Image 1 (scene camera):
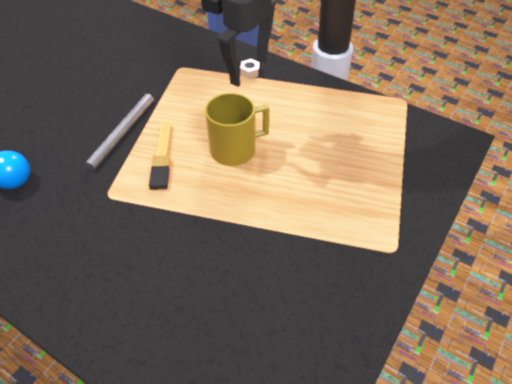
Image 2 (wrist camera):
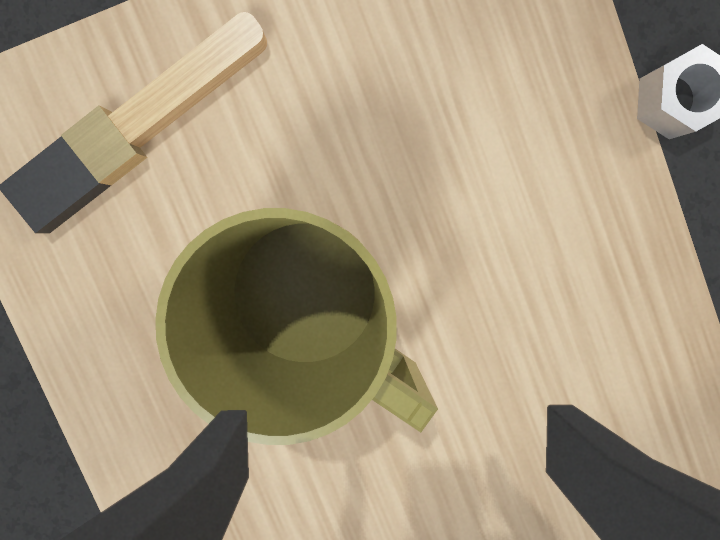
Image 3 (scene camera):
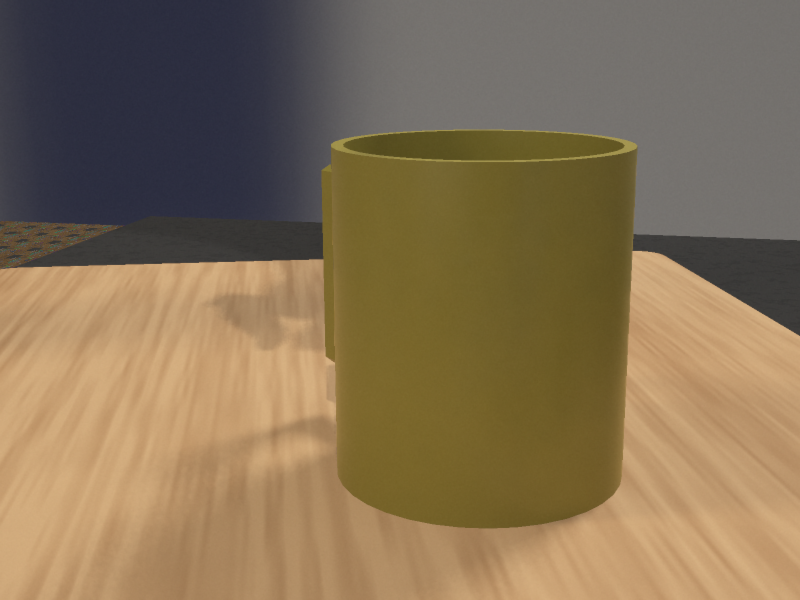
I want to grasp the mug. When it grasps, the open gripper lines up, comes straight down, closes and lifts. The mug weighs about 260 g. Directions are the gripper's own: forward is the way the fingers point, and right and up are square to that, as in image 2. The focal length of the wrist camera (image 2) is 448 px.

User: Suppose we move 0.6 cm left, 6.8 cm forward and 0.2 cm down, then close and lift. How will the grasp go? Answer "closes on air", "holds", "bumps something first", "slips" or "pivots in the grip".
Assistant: holds

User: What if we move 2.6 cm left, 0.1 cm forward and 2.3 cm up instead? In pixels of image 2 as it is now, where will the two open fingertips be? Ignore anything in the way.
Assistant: (130, 350) and (434, 346)

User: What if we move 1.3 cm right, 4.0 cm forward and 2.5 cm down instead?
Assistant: (319, 460) and (531, 456)
